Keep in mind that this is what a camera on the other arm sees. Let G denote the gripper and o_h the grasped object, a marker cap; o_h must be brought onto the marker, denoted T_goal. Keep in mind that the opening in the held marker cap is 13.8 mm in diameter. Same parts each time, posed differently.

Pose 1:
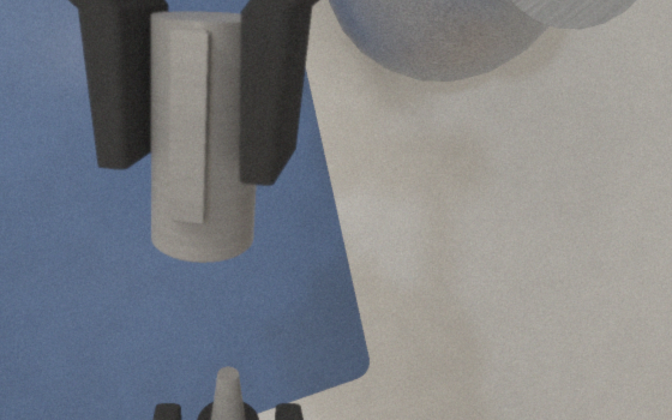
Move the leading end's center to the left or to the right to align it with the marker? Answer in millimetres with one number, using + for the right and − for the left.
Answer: 4.4

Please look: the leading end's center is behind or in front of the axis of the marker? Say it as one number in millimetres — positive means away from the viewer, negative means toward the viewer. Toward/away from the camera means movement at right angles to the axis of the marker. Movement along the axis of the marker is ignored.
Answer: -0.9
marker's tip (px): (228, 374)
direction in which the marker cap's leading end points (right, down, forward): [-0.04, 0.97, 0.25]
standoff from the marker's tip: 27.8 mm

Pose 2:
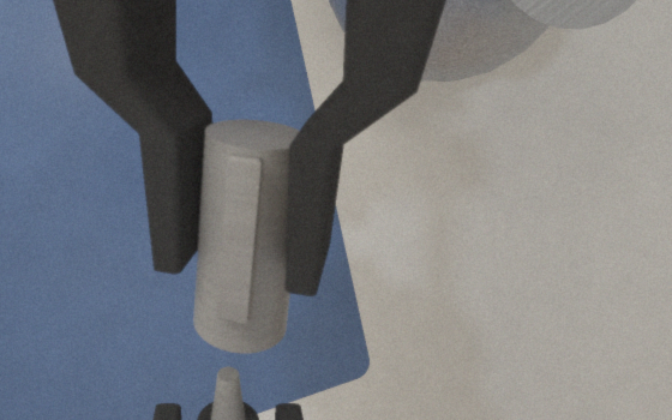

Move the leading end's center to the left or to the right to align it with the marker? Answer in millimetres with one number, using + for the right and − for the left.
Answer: -2.1

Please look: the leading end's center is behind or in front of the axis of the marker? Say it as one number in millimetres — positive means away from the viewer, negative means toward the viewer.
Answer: 4.1
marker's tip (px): (228, 374)
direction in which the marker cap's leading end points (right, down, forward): [-0.07, 0.97, 0.24]
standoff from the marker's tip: 7.7 mm

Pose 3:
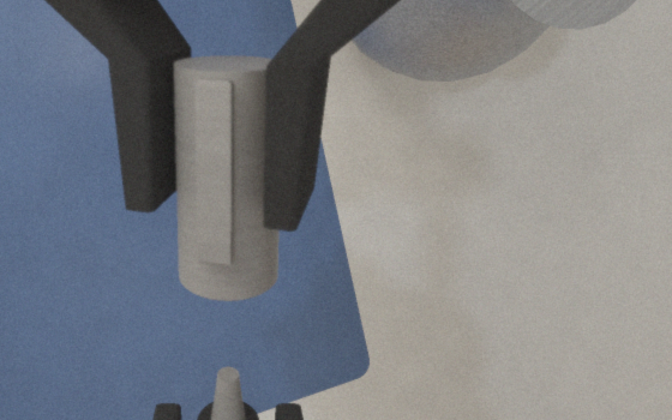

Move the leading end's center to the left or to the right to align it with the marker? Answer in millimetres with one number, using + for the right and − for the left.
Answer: 0.0

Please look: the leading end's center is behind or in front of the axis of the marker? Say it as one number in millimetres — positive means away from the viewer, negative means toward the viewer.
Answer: 0.0
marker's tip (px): (228, 374)
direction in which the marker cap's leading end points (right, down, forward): [0.00, 0.97, 0.23]
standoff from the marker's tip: 20.3 mm

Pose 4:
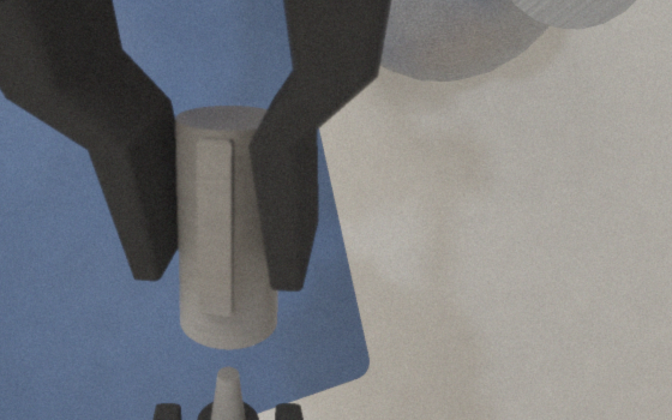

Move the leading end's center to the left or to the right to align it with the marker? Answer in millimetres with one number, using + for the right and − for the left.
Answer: -0.1

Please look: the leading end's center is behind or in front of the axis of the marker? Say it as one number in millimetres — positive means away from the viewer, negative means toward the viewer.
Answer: 0.0
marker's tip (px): (228, 374)
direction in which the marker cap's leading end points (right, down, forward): [0.00, 0.97, 0.22]
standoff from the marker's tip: 11.3 mm

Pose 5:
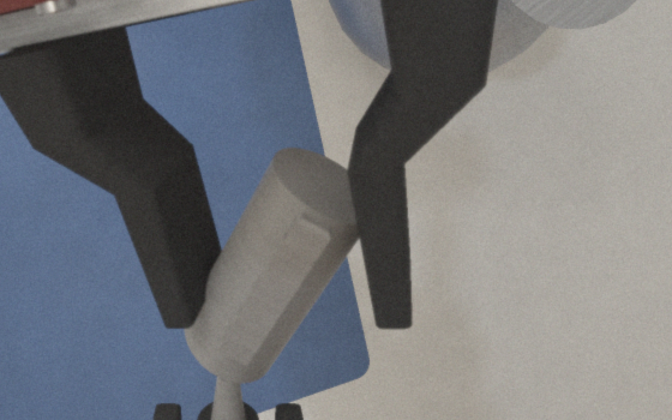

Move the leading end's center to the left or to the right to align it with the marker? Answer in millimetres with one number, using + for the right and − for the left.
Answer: -0.1

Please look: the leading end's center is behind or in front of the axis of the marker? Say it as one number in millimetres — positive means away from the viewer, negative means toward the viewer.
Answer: 0.2
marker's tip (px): (228, 374)
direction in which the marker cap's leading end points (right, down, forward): [-0.39, 0.82, 0.43]
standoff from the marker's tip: 7.1 mm

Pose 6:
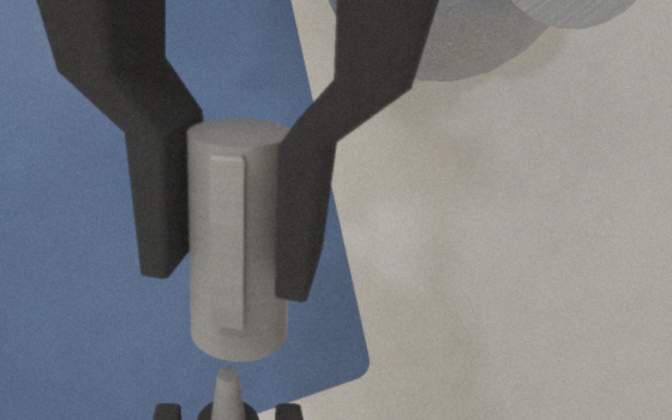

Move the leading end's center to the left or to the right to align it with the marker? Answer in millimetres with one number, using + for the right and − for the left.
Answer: -1.9

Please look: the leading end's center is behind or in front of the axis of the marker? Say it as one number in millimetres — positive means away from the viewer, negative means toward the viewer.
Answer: 0.3
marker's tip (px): (228, 374)
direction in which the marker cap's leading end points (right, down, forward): [0.00, 0.97, 0.23]
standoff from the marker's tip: 8.8 mm

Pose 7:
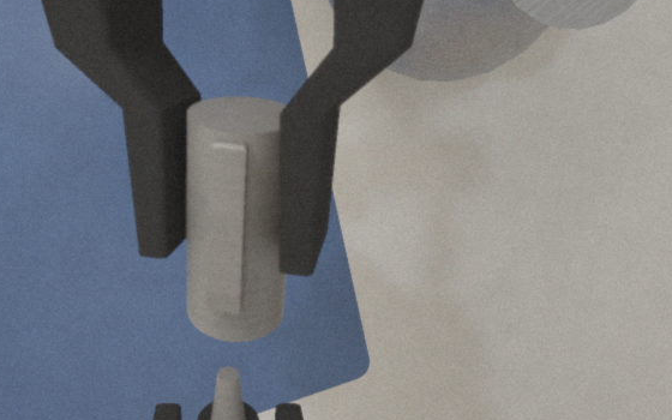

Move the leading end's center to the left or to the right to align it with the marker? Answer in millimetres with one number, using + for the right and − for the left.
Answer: -1.2

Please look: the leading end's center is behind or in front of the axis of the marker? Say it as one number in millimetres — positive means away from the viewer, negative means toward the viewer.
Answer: 1.0
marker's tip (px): (228, 374)
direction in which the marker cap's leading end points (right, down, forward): [-0.03, 0.94, 0.33]
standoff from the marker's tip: 12.9 mm

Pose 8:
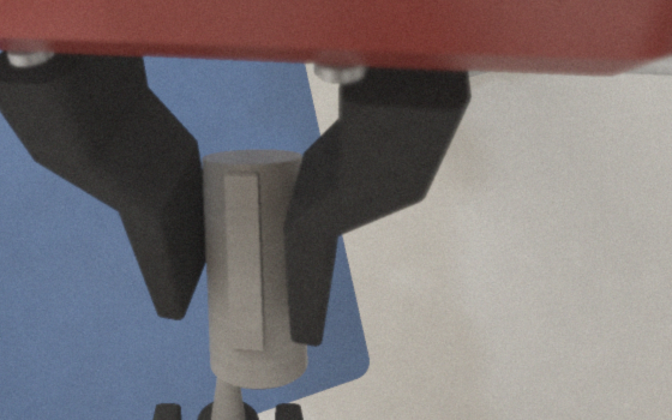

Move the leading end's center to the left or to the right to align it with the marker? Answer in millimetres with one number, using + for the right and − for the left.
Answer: -5.5

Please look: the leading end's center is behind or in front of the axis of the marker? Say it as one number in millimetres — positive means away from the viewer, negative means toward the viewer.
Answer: -1.6
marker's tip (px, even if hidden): (228, 374)
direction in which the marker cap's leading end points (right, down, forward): [0.04, 1.00, 0.06]
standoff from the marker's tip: 3.7 mm
